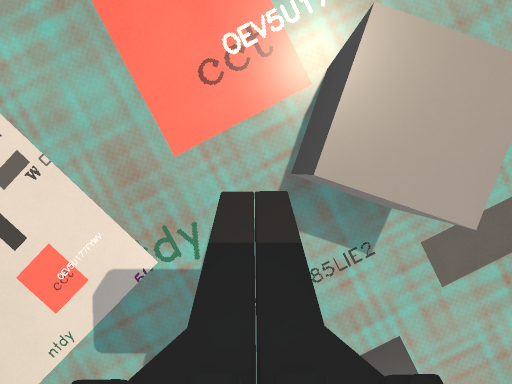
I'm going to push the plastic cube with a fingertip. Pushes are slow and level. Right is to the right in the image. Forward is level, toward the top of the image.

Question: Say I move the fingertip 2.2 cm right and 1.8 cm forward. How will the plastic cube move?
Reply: It slides, and turns clockwise by about 10° (seen from above).

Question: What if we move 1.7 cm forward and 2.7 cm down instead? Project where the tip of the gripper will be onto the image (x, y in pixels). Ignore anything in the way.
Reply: (254, 165)
